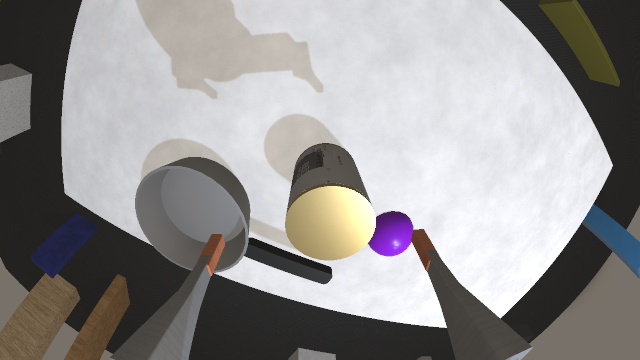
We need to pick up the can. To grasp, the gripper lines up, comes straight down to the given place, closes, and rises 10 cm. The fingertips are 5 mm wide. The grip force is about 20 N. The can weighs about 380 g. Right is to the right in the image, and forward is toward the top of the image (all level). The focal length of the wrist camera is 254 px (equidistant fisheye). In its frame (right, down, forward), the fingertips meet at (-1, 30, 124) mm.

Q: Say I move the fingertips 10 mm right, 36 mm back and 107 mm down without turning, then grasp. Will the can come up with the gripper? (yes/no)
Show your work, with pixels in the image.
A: Open fingertips: (275, 199) and (378, 197)
Their height above the table: 70 mm
Way in: clear.
The fingers overlap it by 40 mm from their tips.
Width at the pads: 73 mm
Once gripped, the pads press on it head-on.
Weight: about 380 g
Center of mass: (327, 194), 7 mm horizontally from the middle of where it's gripped
The pads can hold that.
Answer: yes
